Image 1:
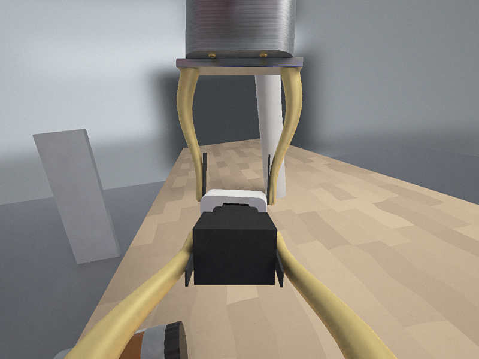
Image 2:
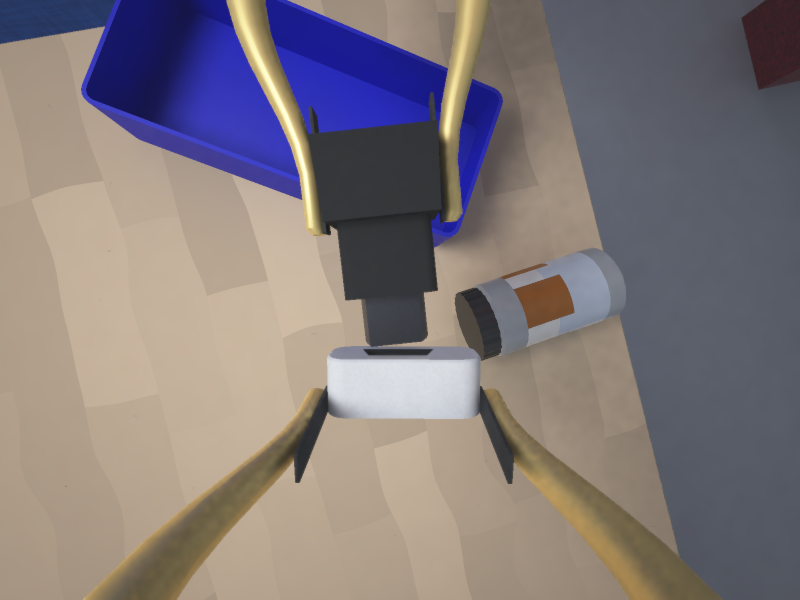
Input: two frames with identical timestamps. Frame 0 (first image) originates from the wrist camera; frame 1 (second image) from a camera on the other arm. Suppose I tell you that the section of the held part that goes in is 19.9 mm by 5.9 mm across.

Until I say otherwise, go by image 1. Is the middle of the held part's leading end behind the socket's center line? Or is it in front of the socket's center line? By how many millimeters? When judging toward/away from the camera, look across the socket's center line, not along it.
In front, 0.7 mm
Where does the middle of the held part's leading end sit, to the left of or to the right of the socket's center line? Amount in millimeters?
0.0 mm
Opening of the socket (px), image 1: [235, 209]
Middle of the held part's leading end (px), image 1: [235, 209]
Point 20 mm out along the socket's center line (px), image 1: [232, 218]
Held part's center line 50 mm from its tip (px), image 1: [234, 245]
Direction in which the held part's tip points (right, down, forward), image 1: [-0.01, -0.20, 0.98]
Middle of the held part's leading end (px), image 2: [397, 342]
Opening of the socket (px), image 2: [397, 352]
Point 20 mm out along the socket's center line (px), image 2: [397, 288]
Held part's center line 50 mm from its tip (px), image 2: [379, 179]
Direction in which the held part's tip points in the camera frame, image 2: [0.10, 0.99, 0.07]
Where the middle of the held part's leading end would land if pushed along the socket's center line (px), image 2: [397, 352]
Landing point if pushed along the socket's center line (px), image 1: [236, 208]
